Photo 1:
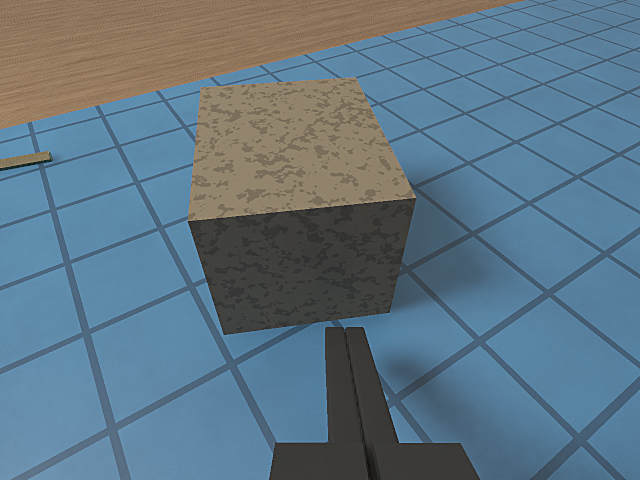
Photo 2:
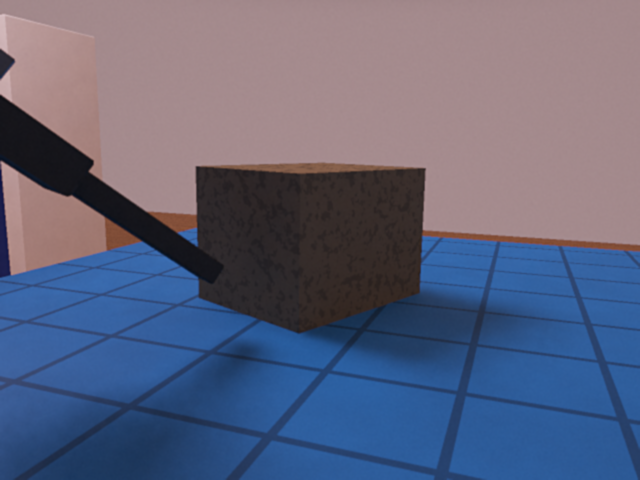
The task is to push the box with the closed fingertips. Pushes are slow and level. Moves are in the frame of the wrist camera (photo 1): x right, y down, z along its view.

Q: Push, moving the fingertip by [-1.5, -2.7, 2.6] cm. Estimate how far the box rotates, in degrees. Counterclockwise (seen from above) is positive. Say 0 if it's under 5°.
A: 0

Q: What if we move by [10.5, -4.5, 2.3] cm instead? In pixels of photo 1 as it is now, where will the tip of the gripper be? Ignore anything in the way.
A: [581, 222]

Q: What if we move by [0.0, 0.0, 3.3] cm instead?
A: [341, 321]

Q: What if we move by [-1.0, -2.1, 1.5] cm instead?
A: [318, 278]

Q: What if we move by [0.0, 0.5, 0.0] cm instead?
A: [344, 352]
